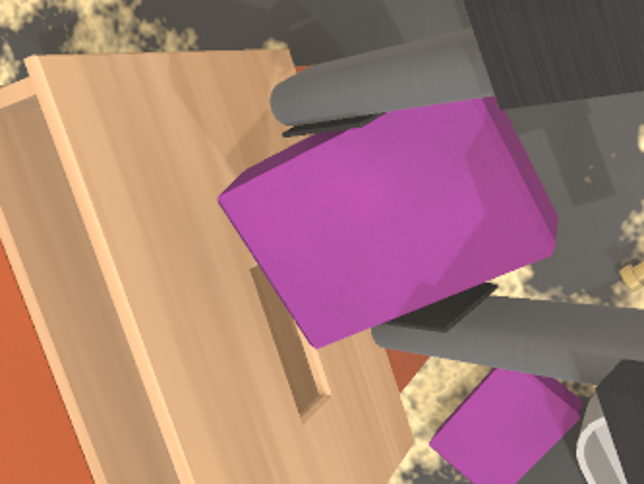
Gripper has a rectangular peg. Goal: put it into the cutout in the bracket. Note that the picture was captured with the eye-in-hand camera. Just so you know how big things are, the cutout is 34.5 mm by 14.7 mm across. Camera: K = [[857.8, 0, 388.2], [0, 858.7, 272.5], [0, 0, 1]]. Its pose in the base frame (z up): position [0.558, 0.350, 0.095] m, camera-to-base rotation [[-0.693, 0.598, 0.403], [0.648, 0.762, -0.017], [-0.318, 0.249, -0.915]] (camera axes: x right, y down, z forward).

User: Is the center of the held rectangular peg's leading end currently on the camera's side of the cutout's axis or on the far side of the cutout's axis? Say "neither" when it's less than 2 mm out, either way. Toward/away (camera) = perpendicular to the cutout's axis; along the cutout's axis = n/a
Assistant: Camera's side
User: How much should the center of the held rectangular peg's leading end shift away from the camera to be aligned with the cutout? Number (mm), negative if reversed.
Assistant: 22.8
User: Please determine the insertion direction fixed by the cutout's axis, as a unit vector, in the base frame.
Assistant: [0.91, -0.42, 0.00]
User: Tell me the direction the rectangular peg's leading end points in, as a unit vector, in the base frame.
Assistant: [0.96, -0.28, 0.01]
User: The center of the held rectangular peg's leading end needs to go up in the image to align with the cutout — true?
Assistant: No
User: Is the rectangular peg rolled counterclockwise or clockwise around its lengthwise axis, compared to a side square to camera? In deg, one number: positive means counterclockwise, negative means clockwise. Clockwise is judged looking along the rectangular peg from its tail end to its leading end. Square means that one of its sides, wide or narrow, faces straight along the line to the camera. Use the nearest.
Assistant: 15
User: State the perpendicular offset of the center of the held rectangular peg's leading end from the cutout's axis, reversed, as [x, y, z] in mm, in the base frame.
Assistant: [7.9, 17.2, -19.9]
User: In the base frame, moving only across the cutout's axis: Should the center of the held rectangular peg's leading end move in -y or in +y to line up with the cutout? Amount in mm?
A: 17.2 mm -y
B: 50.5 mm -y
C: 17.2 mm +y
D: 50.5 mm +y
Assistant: C
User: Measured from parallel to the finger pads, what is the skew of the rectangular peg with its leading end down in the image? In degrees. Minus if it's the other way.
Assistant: 8
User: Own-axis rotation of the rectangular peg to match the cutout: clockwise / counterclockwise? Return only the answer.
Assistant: Clockwise
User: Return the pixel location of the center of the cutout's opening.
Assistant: (292, 334)
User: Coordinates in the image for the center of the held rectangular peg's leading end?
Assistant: (275, 261)
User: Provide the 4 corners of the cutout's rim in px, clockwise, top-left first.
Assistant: (251, 269), (282, 253), (329, 393), (303, 419)
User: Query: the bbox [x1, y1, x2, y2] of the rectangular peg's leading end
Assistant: [218, 179, 325, 343]
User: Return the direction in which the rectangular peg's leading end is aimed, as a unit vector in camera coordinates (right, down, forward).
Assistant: [-0.85, 0.36, 0.38]
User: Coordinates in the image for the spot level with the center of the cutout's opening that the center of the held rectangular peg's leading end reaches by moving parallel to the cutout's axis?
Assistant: (219, 276)
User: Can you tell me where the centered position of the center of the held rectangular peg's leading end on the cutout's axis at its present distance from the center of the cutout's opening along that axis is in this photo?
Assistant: (343, 322)
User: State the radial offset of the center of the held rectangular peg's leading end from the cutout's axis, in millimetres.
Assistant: 27.5
